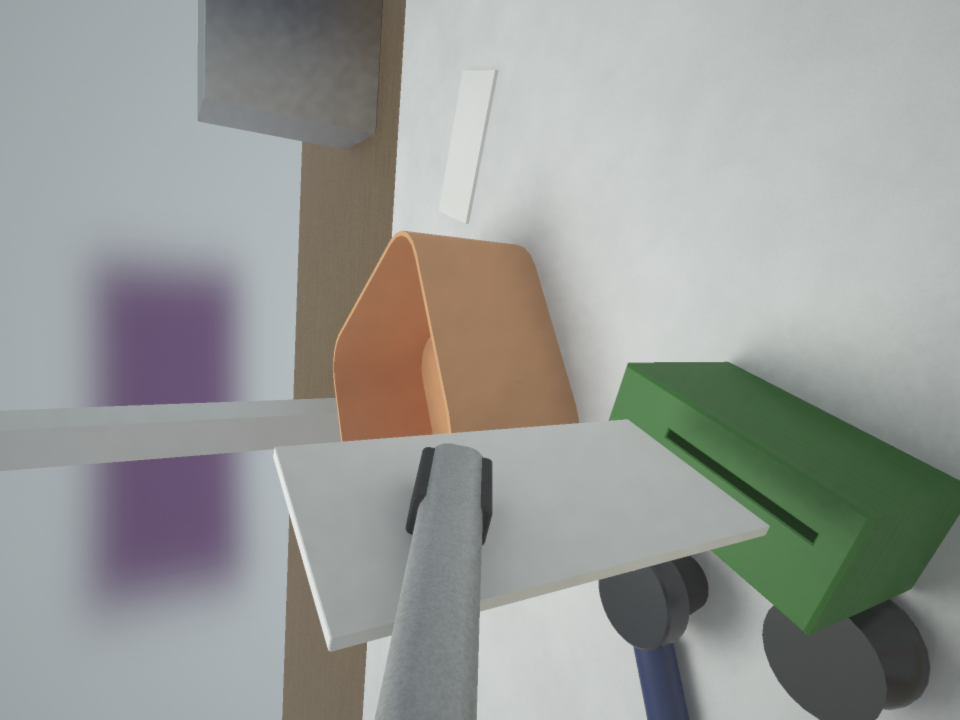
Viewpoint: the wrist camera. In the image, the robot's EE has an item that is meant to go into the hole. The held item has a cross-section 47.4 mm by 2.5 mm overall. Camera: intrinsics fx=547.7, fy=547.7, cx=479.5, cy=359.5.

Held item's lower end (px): (688, 469)
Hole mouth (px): (731, 479)
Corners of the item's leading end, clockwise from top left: (628, 419), (770, 525), (766, 535), (625, 426)
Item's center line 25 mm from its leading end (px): (616, 480)
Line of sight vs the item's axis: 40°
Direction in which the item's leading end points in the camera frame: [0.87, 0.00, 0.50]

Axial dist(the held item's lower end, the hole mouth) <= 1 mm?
No
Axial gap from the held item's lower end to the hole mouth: 15.1 mm
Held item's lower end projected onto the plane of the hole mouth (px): (725, 463)
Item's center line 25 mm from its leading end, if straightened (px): (616, 480)
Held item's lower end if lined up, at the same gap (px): (693, 485)

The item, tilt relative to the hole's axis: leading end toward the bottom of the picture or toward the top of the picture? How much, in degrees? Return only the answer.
0°

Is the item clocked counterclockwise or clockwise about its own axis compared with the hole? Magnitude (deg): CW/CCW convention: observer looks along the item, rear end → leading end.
0°

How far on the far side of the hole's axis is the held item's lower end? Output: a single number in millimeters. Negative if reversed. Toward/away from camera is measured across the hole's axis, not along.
0.4

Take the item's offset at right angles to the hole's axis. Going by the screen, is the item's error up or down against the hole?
The error is up on the screen.

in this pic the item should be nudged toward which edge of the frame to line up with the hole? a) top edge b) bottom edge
b
